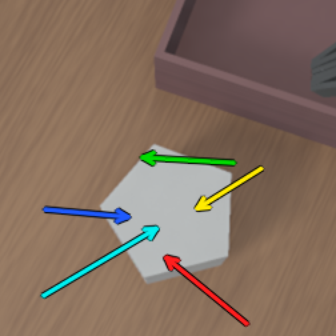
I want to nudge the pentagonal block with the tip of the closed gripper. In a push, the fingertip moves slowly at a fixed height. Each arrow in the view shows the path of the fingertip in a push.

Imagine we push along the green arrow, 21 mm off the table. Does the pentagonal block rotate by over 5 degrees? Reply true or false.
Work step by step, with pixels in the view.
The push goes from (233, 162) to (142, 157).
In the view, it goes mostly left.
The center of mass is at (171, 217).
The push's line passes above the center of mass.
Pushing left, above the center of mass, turns it counterclockwise.
Answer: true
